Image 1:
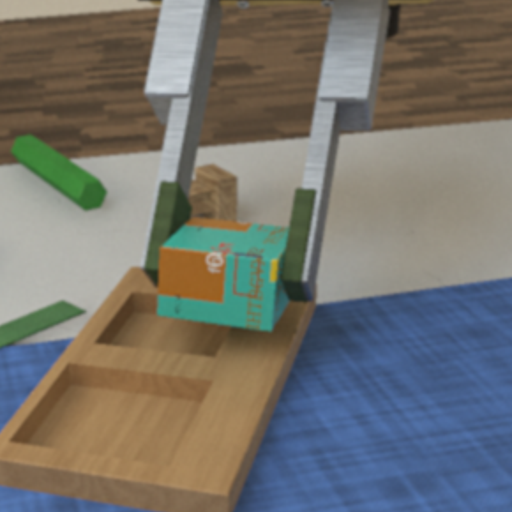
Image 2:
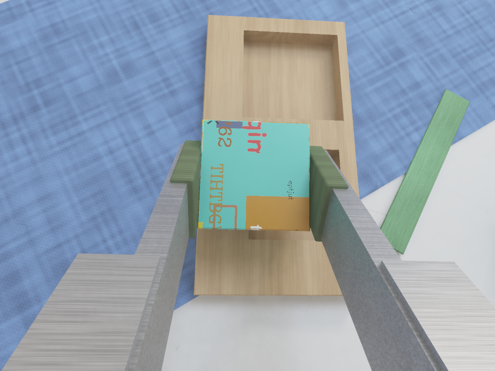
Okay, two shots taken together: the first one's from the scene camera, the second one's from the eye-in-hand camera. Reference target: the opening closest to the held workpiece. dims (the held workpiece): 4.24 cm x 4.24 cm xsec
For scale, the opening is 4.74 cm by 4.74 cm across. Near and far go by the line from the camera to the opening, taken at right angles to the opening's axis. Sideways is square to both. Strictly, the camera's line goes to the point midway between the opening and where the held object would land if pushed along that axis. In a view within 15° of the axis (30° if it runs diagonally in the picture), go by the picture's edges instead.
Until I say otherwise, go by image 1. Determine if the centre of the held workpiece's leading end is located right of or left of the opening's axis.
right
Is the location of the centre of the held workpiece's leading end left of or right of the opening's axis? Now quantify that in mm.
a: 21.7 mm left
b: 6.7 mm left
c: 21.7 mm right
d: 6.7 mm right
c
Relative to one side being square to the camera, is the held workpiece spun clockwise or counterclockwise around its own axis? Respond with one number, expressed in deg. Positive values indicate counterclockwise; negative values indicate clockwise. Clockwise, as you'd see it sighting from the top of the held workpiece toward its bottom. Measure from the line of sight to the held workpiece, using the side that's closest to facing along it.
-13
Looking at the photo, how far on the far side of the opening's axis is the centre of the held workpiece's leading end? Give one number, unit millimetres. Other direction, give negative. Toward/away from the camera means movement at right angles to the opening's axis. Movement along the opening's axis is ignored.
-7.0
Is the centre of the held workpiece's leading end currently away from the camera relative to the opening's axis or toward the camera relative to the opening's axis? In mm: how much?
7.0 mm toward
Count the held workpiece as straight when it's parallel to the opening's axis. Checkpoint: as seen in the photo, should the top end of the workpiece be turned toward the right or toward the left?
left
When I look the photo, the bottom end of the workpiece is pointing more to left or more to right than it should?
left
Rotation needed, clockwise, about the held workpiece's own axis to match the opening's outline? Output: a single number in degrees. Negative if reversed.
-1
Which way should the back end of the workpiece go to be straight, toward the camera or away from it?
Toward the camera, by 5°.
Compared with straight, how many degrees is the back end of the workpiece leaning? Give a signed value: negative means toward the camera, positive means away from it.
+5°
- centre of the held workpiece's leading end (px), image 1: [227, 305]
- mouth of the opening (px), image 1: [171, 322]
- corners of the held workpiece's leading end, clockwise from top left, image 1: [189, 281], [292, 294], [270, 331], [158, 316]
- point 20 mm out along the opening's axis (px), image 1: [169, 275]
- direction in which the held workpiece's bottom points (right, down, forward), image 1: [-0.01, 0.89, 0.45]
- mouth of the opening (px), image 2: [295, 192]
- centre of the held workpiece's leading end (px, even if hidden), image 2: [252, 184]
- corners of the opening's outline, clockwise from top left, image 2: [249, 147], [339, 149], [345, 240], [248, 239]
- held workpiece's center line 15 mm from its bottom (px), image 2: [253, 178]
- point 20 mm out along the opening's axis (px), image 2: [305, 182]
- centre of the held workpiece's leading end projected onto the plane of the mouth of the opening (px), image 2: [250, 189]
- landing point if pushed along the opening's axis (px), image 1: [227, 329]
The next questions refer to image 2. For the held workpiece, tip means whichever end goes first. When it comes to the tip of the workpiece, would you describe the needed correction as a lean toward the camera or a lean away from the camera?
Toward
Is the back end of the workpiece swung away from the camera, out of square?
No
